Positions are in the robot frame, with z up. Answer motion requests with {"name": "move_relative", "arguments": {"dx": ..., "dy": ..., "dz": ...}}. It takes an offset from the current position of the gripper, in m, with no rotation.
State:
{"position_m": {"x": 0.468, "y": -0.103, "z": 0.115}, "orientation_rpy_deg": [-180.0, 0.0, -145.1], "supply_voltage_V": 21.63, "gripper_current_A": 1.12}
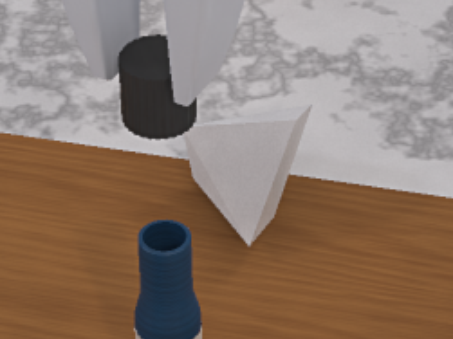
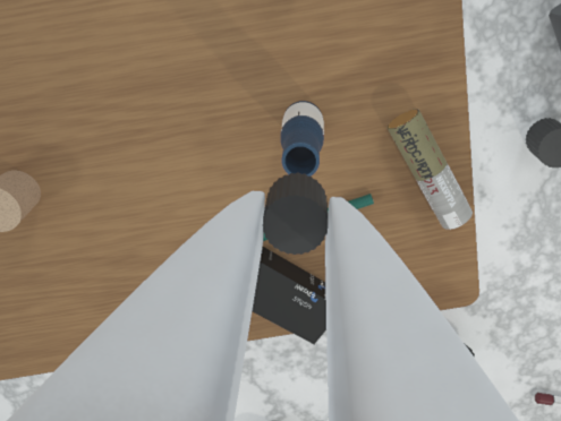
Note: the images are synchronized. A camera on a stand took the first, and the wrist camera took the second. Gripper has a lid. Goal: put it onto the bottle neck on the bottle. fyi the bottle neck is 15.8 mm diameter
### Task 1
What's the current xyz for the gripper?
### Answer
{"x": 0.468, "y": -0.103, "z": 0.115}

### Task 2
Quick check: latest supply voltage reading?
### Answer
21.63 V
